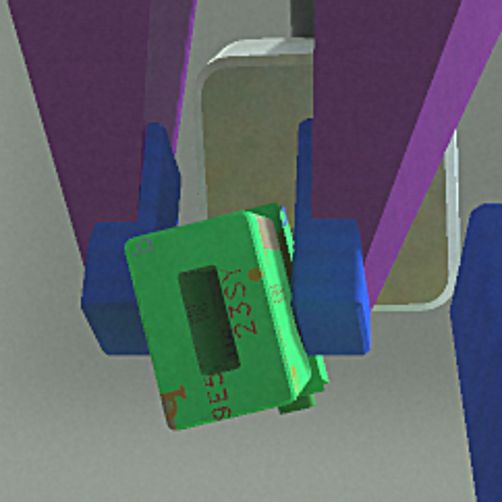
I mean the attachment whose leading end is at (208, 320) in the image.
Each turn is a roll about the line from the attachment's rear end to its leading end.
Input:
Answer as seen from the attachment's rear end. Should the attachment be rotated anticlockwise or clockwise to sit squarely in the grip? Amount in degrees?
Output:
13 degrees anticlockwise
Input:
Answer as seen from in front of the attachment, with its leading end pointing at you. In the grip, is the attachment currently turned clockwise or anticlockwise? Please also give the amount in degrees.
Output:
13 degrees anticlockwise
